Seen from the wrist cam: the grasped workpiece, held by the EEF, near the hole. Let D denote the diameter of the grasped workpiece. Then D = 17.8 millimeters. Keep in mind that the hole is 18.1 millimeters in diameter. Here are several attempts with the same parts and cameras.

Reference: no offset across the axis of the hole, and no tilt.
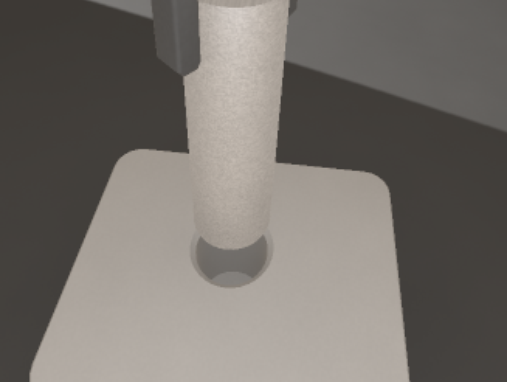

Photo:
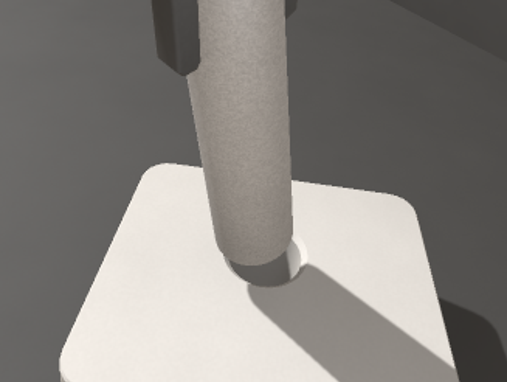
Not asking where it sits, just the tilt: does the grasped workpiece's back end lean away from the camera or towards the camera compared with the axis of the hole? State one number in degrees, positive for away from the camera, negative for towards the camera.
-9.2
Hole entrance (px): (265, 251)

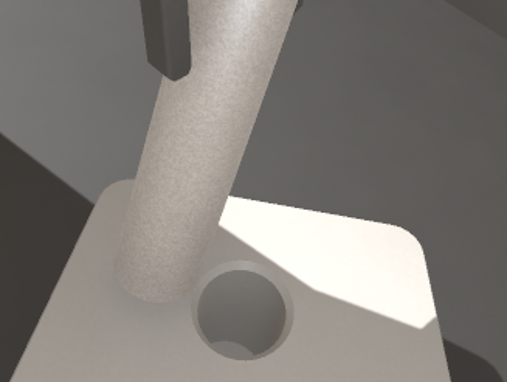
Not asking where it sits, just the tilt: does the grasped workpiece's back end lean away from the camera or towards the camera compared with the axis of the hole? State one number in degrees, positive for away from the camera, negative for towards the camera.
8.6
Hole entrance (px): (243, 306)

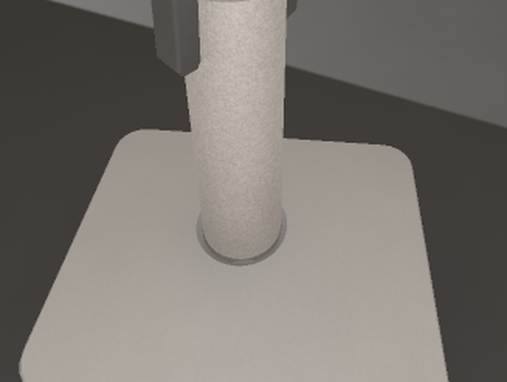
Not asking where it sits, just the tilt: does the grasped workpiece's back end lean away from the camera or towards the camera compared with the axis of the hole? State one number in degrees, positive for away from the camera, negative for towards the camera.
0.1
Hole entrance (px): (241, 223)

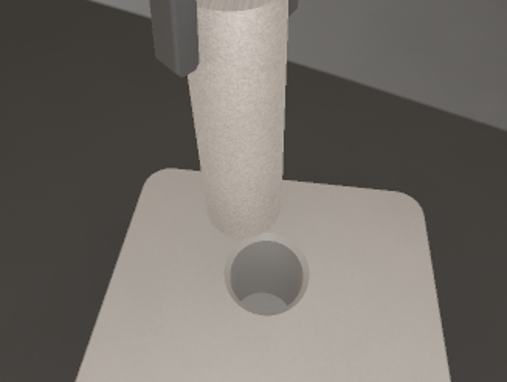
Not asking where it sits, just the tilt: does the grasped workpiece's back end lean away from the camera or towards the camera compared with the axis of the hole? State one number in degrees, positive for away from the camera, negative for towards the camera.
-2.9
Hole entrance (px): (266, 271)

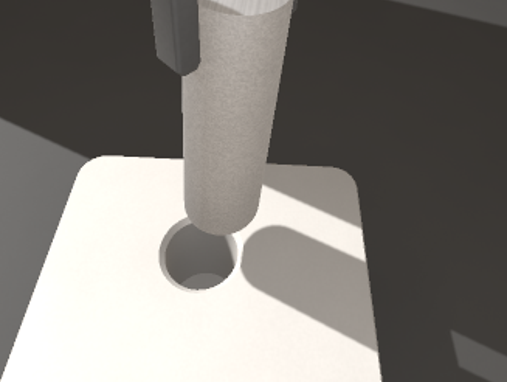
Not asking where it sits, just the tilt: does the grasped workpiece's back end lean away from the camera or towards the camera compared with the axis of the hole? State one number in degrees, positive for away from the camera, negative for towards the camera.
-3.2
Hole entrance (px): (201, 250)

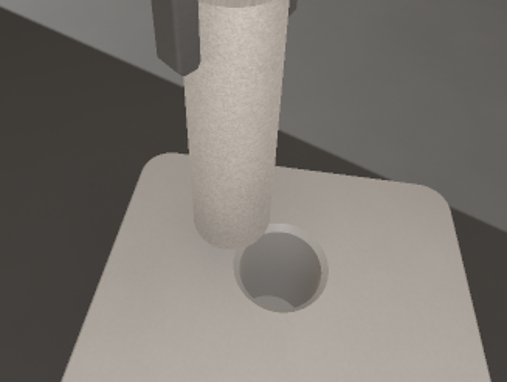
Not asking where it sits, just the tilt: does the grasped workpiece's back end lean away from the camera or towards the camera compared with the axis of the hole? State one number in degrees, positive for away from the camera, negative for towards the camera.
-3.3
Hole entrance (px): (281, 264)

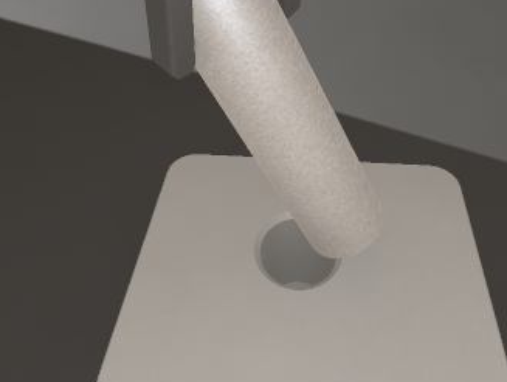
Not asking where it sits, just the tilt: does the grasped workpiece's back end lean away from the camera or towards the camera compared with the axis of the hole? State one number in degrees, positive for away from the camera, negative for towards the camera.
0.5
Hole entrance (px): (298, 247)
